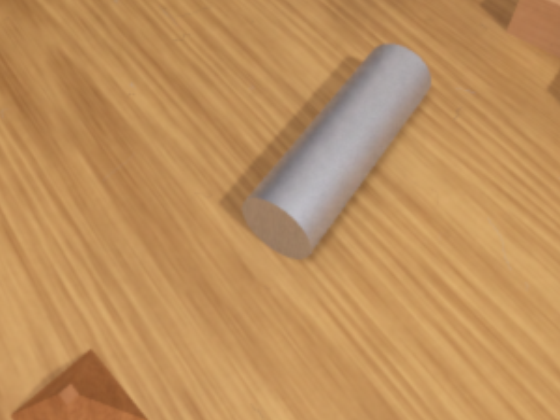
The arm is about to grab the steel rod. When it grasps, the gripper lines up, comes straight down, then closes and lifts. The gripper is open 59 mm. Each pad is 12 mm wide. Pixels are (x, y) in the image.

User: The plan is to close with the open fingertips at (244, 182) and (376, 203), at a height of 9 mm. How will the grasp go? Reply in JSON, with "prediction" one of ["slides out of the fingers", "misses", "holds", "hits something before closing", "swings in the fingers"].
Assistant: {"prediction": "swings in the fingers"}
